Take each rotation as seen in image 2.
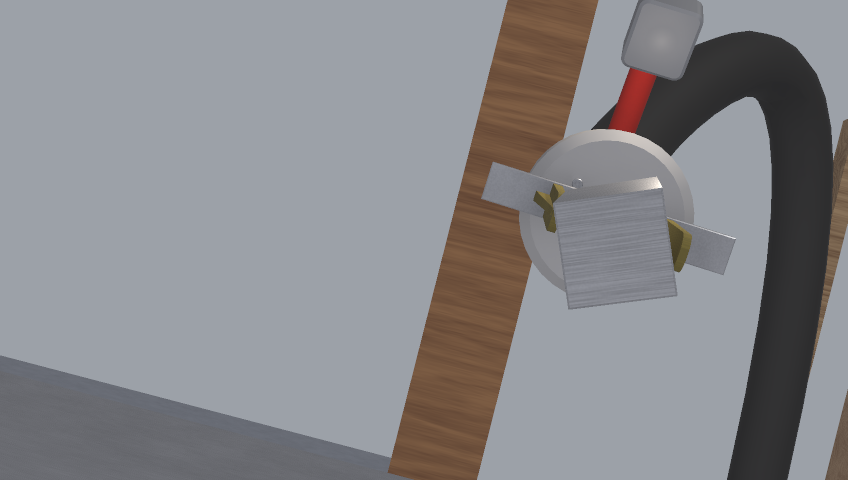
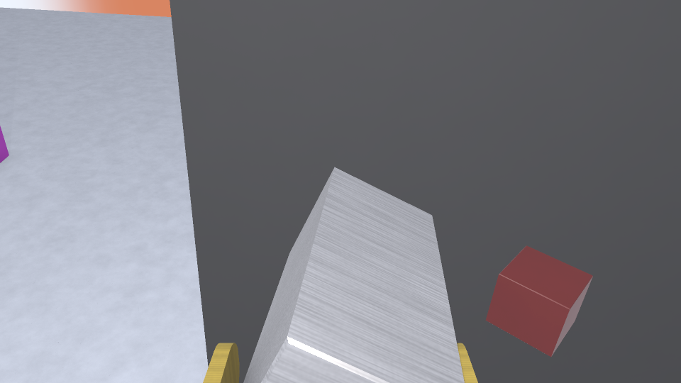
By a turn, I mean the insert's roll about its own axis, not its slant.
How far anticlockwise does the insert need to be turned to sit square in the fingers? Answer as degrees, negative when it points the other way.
26
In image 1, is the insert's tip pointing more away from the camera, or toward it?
Toward
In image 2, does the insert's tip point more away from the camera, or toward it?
Away
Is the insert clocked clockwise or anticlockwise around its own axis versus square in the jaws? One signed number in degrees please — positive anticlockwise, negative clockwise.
-26
